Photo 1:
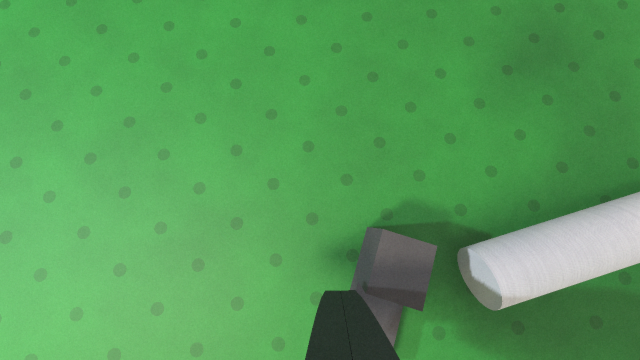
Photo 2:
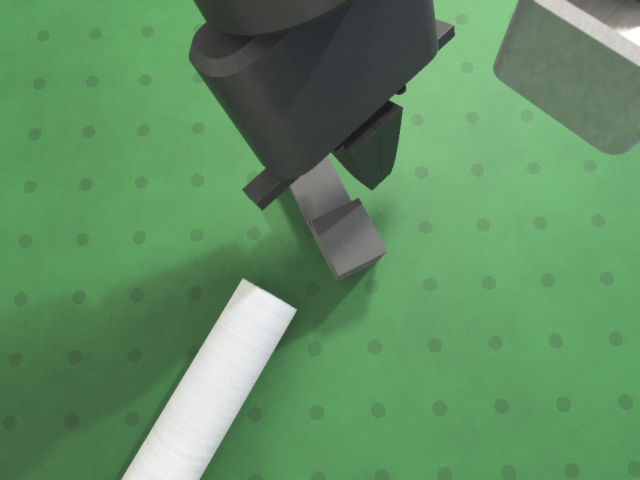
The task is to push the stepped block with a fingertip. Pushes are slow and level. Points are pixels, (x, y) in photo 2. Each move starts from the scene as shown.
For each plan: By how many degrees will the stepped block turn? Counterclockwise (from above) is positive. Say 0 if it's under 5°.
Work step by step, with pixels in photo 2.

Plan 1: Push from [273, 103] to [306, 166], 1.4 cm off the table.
Center of mass: [335, 223]
The line of the push goes through the center of mass.
That leaves almost no lever to turn it.
Answer: 0

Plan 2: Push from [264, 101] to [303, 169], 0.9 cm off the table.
Center of mass: [335, 223]
The line of the push goes through the center of mass.
That leaves almost no lever to turn it.
Answer: 0

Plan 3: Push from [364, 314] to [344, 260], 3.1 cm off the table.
Center of mass: [335, 223]
Looking along the push, its line passes 0.4 cm left of the center of mass.
That leaves almost no lever to turn it.
Answer: 0
